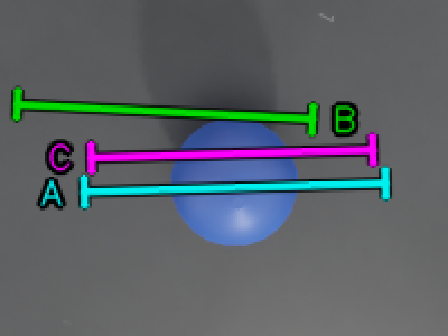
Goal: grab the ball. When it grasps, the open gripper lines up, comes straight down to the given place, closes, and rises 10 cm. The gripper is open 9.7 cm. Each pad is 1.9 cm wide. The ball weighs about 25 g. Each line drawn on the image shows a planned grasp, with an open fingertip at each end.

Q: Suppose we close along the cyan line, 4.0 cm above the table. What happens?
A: It slips out of the fingers as they lift.
